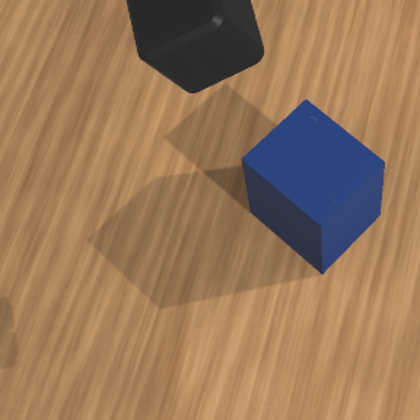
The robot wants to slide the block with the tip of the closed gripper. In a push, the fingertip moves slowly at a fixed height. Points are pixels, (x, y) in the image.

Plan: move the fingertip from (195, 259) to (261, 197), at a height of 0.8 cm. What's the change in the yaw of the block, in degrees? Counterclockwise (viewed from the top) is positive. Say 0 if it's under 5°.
-26
